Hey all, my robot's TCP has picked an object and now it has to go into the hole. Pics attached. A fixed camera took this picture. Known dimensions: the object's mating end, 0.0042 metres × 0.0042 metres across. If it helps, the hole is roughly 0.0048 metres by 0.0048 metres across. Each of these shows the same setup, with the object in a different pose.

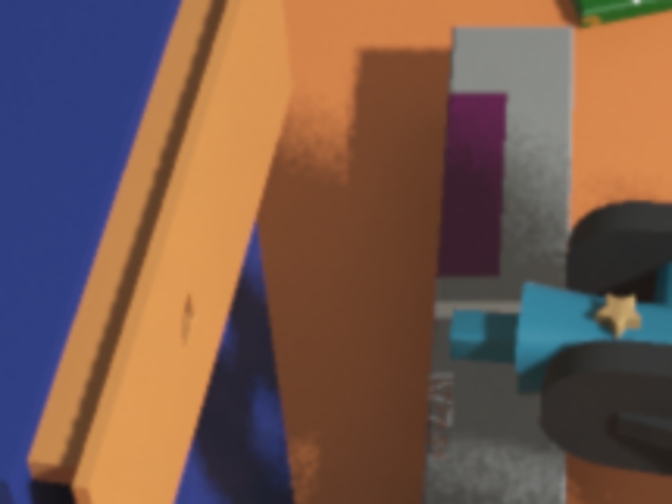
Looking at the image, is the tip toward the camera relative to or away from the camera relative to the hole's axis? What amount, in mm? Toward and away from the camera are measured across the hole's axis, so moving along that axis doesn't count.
away, 2.3 mm
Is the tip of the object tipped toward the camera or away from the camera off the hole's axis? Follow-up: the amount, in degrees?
0°
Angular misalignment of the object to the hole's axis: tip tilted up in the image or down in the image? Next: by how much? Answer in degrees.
down, 2°

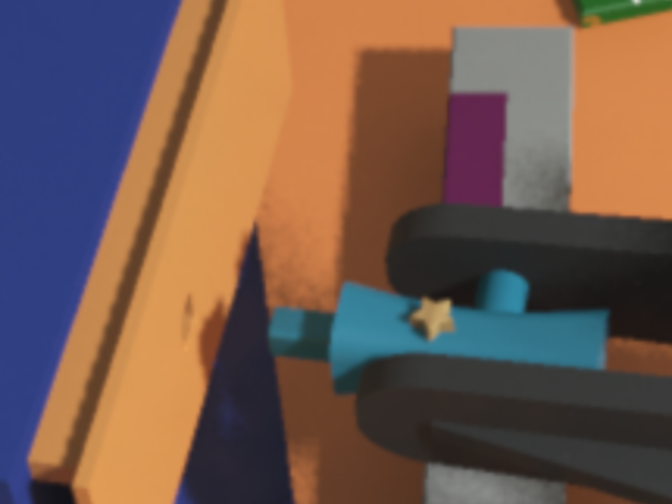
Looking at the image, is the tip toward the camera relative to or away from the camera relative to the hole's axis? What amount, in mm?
0.0 mm
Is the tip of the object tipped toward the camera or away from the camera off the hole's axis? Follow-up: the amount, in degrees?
0°
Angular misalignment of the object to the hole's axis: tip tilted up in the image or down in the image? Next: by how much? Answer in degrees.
0°

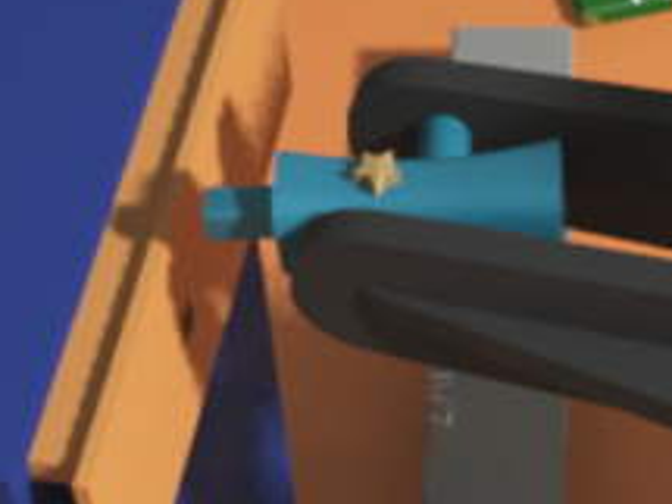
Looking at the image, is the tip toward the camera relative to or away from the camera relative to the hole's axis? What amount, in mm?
toward, 17.7 mm
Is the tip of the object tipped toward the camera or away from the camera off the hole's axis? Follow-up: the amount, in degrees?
toward, 3°
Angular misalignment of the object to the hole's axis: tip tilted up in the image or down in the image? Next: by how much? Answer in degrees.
down, 8°

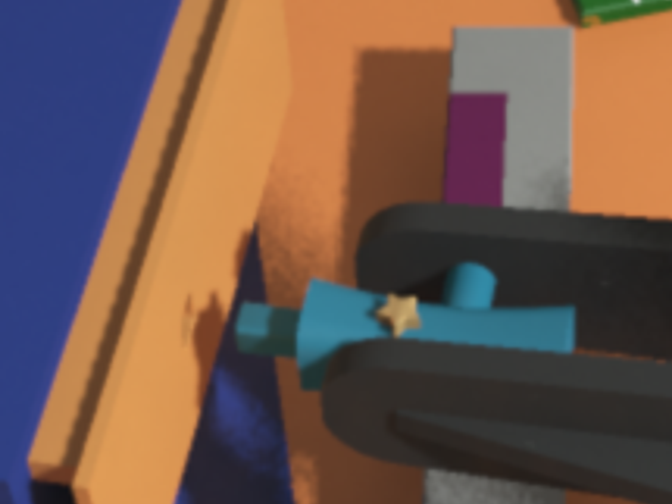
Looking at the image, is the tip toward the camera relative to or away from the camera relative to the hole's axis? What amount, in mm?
0.0 mm
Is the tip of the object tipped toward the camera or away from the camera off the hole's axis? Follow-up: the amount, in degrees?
0°
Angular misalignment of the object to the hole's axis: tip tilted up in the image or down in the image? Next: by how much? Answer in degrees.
0°

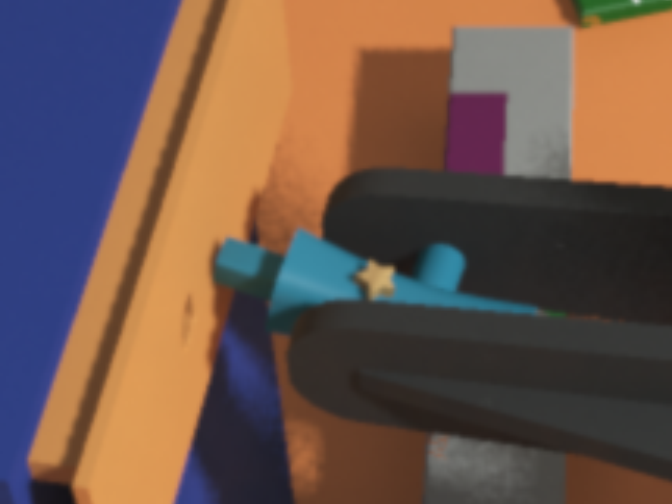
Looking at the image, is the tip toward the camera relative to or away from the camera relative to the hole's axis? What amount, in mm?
away, 8.4 mm
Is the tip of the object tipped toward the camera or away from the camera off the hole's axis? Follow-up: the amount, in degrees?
toward, 6°
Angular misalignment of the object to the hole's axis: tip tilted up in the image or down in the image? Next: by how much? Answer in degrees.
up, 12°

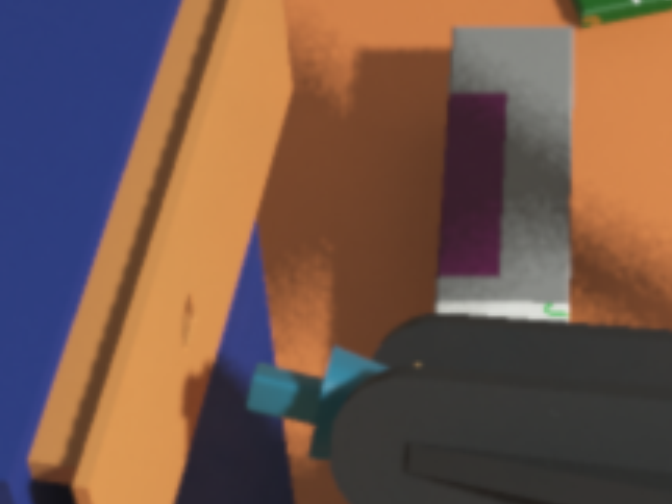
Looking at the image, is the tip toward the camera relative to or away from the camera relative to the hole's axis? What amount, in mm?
toward, 4.5 mm
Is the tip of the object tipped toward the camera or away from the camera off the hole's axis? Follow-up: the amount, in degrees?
toward, 8°
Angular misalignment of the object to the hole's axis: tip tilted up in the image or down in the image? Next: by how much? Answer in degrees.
up, 7°

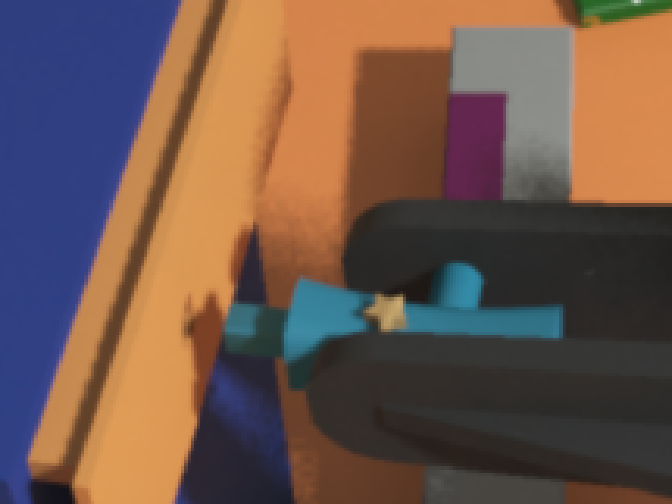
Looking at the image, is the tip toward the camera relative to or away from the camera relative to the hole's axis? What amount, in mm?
0.0 mm
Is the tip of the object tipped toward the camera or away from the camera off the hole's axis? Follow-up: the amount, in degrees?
0°
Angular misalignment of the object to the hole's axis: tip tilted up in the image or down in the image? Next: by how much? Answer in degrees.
0°

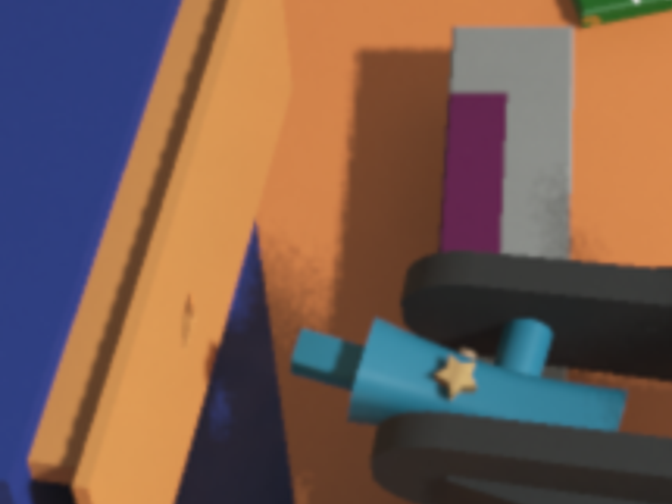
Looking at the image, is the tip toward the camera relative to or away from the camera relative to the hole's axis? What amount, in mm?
away, 2.1 mm
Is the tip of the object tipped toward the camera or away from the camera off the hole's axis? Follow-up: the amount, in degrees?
toward, 6°
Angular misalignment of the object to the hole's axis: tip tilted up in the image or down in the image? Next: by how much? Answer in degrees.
up, 10°
